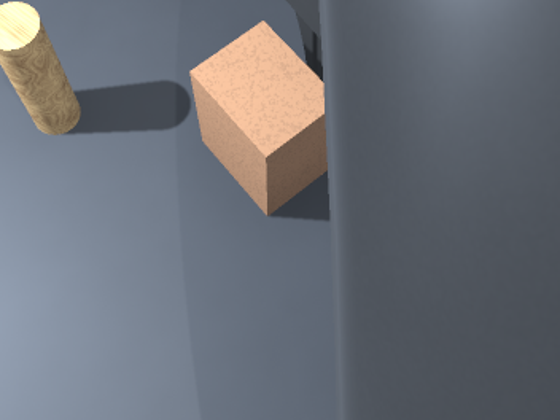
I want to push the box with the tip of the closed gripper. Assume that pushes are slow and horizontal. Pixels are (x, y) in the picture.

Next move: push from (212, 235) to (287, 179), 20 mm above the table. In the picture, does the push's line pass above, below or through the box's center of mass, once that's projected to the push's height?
Below it

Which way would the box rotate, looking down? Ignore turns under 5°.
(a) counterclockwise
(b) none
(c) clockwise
a
